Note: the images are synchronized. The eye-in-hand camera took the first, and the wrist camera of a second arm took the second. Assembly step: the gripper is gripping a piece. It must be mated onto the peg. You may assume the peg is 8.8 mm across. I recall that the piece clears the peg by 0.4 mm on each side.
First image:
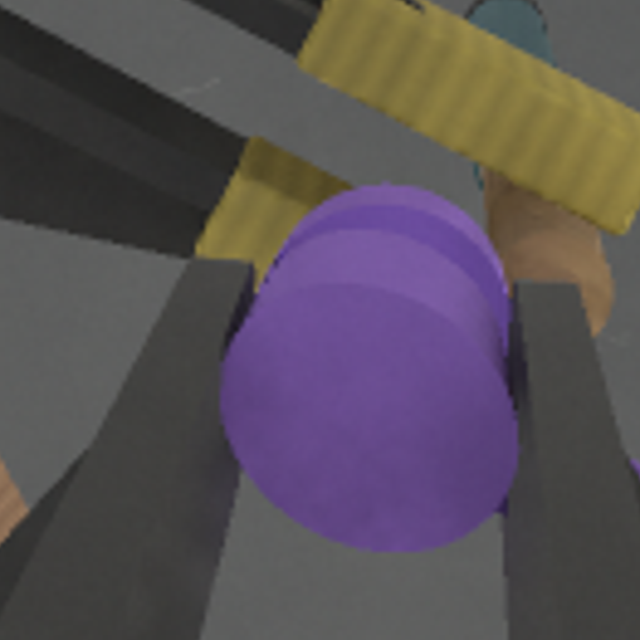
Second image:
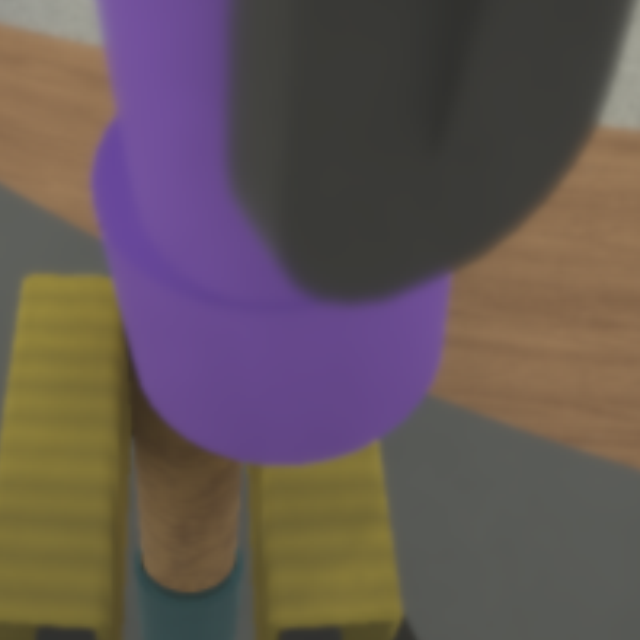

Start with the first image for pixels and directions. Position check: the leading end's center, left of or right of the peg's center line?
left
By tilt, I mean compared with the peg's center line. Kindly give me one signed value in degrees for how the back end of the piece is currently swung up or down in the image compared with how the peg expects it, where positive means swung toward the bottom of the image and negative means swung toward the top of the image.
-6.2°
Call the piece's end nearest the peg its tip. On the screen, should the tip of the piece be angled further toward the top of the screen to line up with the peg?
Yes
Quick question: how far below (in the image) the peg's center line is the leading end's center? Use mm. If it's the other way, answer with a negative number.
0
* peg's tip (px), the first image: [553, 299]
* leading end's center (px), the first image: [387, 305]
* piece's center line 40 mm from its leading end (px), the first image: [371, 404]
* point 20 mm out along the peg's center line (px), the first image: [567, 376]
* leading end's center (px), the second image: [288, 338]
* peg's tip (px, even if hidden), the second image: [188, 230]
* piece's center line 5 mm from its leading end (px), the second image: [284, 290]
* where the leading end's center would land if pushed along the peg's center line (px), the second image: [286, 358]
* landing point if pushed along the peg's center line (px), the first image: [388, 298]
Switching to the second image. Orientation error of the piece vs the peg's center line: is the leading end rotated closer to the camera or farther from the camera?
farther
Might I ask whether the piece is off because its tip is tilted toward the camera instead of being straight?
No
